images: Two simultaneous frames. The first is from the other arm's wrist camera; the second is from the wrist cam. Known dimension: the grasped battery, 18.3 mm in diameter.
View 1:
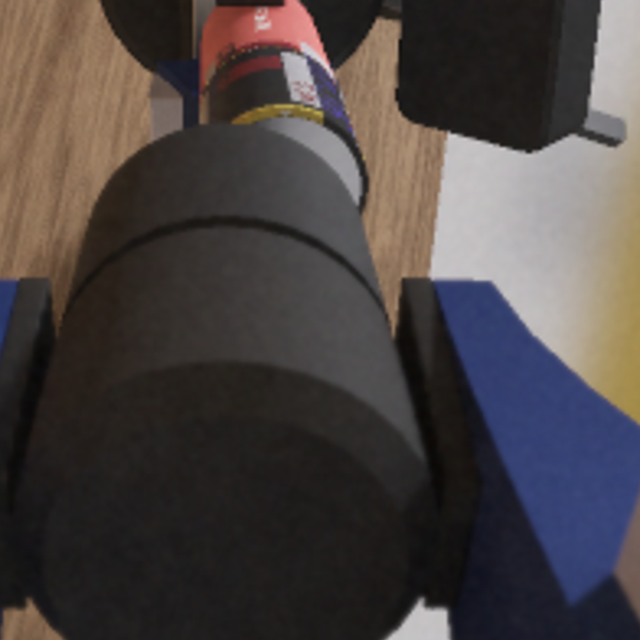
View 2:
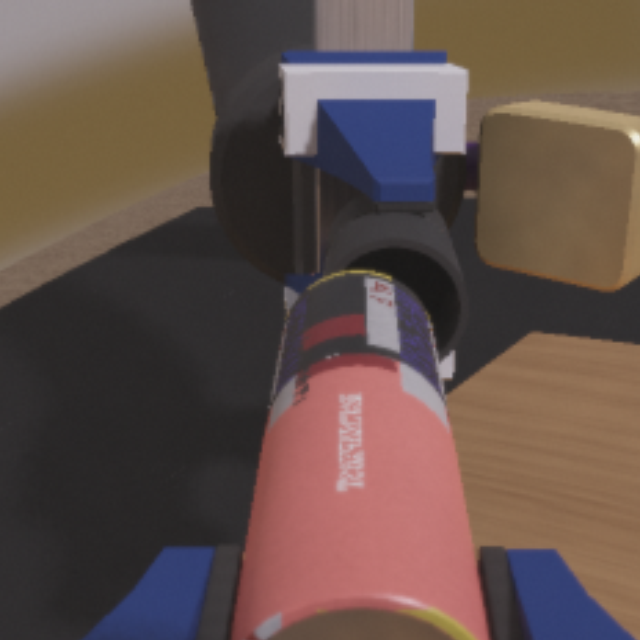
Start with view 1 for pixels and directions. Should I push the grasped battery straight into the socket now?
No. Shift the grasped battery 6 mm left and 6 mm to the near side. Then slide it straight in.
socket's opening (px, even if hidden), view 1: (225, 257)
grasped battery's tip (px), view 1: (283, 189)
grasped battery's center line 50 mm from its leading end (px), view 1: (263, 67)
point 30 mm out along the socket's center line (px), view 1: (225, 141)
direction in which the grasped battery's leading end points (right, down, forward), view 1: [0.01, 0.55, -0.84]
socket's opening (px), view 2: (394, 309)
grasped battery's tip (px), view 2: (357, 339)
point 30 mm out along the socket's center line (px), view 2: (400, 387)
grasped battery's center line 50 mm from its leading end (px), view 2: (359, 575)
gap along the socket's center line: 30 mm
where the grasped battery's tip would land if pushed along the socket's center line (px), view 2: (359, 271)
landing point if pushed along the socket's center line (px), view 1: (300, 316)
